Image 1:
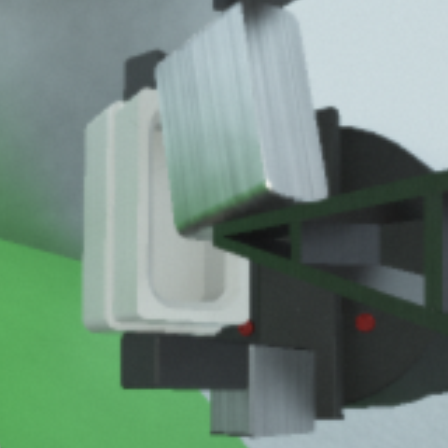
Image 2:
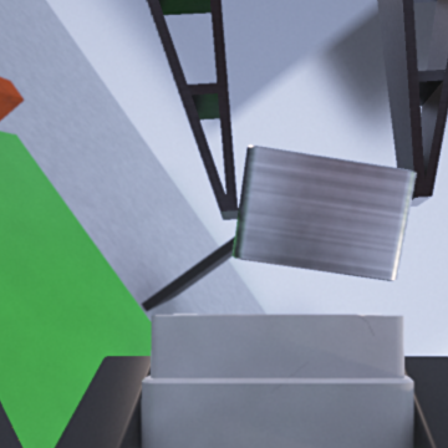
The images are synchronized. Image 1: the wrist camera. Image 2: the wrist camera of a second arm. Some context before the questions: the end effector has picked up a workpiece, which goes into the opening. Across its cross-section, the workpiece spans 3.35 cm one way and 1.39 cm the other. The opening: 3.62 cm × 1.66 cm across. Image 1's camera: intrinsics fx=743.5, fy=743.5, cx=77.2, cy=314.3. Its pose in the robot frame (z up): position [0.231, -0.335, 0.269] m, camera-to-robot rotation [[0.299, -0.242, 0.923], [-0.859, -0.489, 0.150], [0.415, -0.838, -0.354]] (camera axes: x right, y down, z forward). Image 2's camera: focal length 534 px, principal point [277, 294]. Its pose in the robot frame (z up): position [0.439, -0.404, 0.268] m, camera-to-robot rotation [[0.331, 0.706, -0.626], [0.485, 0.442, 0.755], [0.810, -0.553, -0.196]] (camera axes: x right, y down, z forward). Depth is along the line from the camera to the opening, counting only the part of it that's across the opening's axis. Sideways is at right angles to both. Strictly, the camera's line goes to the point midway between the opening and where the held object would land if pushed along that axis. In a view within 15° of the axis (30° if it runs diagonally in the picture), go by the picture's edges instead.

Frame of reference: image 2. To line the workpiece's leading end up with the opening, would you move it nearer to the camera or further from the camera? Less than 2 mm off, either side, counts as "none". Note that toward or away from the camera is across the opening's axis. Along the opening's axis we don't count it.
nearer
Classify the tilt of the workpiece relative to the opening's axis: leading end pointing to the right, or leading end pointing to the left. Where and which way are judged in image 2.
left
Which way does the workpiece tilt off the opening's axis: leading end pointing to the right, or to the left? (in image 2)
left
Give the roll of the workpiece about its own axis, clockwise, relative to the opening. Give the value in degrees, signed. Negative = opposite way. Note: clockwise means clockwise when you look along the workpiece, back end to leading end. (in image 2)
-3
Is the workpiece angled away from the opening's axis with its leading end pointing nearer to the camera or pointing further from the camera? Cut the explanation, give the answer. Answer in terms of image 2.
further
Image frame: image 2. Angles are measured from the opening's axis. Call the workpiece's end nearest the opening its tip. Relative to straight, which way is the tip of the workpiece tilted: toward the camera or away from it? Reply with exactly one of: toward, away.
away
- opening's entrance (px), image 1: [195, 207]
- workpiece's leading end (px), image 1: [193, 152]
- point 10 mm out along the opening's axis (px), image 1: [223, 196]
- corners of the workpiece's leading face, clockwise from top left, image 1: [152, 60], [210, 75], [234, 244], [174, 238]
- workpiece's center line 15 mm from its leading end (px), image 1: [253, 117]
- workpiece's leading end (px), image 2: [312, 267]
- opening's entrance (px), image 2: [277, 314]
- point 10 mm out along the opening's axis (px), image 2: [277, 263]
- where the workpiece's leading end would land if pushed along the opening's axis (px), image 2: [312, 314]
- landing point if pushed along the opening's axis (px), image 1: [167, 167]
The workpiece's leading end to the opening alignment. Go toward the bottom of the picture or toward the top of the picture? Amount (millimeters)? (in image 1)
9 mm down
